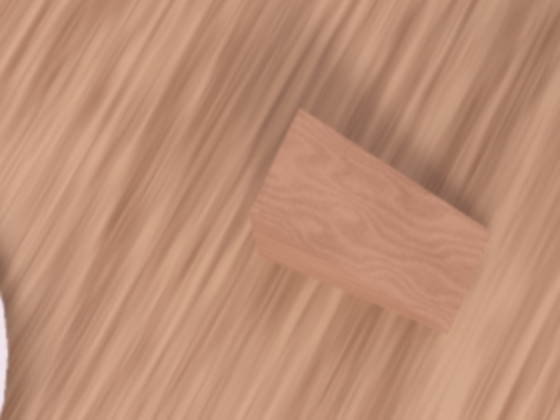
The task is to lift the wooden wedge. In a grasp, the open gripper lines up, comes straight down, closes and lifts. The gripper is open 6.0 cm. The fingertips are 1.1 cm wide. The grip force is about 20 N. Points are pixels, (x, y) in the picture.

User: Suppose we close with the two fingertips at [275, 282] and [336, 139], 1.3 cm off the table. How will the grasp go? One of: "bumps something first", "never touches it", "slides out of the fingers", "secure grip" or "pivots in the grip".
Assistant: secure grip
